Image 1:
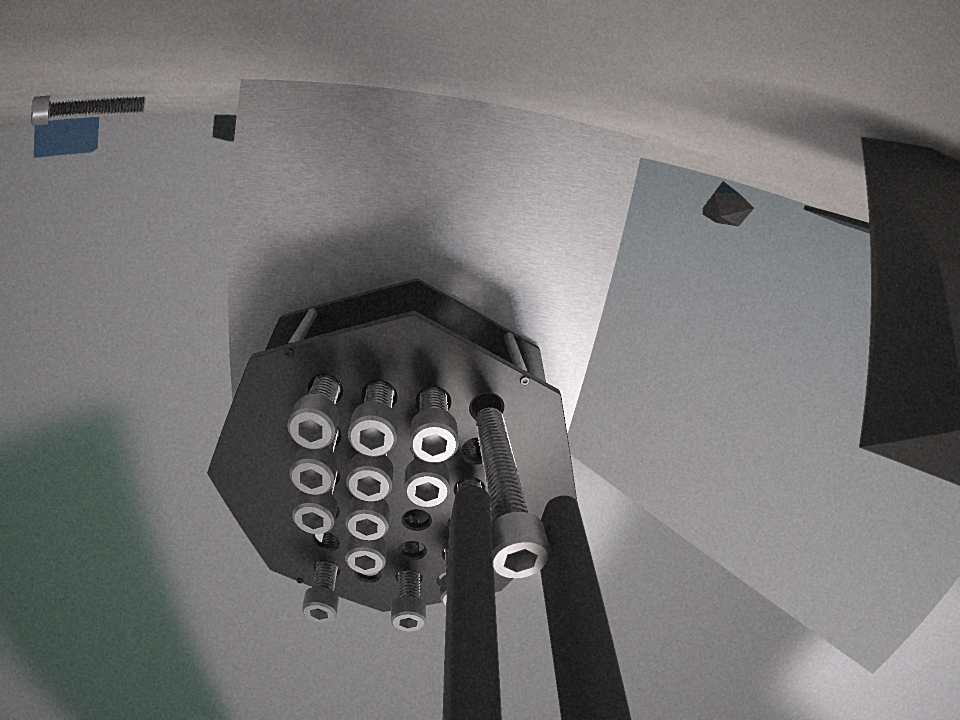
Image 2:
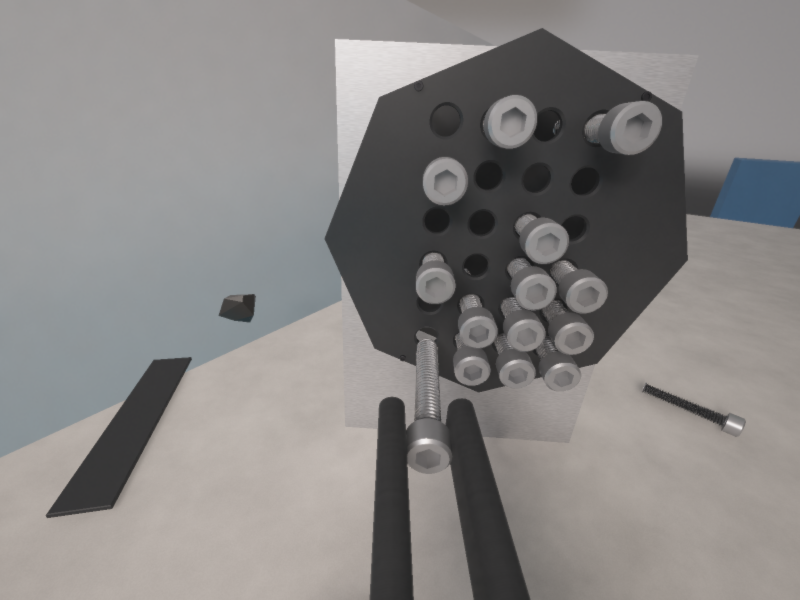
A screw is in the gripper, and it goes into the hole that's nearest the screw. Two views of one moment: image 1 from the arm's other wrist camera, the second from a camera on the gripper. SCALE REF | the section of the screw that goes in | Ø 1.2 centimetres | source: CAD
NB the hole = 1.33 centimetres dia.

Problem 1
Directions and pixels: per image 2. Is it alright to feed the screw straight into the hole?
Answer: Yes. It's lined up and straight, so slide it straight in.
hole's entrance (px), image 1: (486, 407)
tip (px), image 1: (489, 418)
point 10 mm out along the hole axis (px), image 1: (489, 420)
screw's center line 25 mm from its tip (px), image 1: (496, 453)
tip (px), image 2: (427, 346)
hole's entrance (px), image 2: (426, 337)
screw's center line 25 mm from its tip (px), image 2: (427, 373)
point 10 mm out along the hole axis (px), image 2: (427, 346)
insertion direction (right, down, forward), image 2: [0.05, -0.43, 0.90]
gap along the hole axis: 9 mm
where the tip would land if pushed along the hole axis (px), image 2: (426, 338)
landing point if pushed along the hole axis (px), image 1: (486, 407)

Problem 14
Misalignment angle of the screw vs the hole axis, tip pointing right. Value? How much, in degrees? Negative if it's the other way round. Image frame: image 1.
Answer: -1
